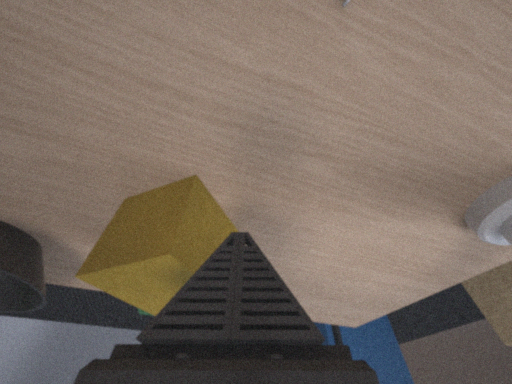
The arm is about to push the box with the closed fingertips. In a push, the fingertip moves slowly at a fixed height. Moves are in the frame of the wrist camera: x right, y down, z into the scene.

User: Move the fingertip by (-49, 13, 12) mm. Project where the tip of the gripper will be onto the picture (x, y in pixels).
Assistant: (168, 252)

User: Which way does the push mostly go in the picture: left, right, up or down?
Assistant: left

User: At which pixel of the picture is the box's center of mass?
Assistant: (176, 249)

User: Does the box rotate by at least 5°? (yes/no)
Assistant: yes
